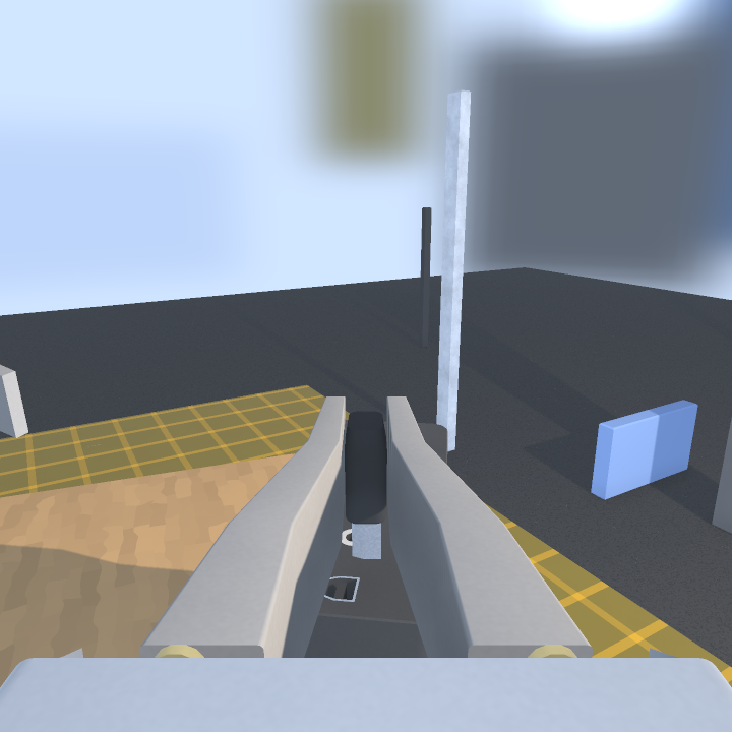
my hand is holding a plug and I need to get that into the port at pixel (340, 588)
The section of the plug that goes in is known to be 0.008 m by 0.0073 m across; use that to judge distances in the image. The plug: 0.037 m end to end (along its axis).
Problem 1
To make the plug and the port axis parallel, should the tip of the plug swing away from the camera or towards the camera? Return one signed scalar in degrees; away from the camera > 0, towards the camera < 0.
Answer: -3
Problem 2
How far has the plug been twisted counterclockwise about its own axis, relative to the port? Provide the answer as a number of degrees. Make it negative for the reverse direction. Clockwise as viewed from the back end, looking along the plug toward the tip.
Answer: 8
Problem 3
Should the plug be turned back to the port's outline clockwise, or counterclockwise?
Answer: clockwise
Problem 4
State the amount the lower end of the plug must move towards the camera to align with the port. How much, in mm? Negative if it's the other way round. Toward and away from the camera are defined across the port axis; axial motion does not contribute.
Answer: 6.2
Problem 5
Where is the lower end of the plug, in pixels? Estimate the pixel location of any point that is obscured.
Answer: (366, 549)
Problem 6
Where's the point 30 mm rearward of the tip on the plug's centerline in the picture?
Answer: (365, 445)
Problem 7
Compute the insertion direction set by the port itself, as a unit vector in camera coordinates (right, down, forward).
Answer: [0.00, 0.96, 0.29]
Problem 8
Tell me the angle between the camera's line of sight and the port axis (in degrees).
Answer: 53°
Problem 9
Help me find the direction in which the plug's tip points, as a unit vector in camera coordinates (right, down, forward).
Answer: [0.01, 0.94, 0.33]
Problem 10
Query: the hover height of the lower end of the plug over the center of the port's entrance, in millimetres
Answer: 6.7 mm
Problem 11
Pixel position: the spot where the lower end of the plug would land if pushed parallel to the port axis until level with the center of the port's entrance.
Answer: (366, 572)
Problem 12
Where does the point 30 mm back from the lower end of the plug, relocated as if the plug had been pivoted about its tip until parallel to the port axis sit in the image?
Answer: (366, 443)
